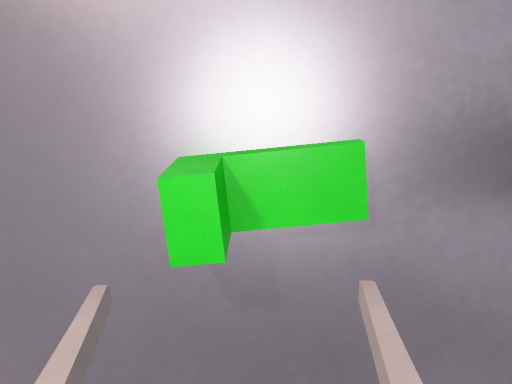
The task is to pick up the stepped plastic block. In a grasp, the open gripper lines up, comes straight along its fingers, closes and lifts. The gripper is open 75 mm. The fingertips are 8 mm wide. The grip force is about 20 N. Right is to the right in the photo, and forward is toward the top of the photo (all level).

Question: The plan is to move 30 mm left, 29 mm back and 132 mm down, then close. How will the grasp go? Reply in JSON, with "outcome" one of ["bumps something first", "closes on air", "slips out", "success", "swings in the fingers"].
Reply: {"outcome": "success"}
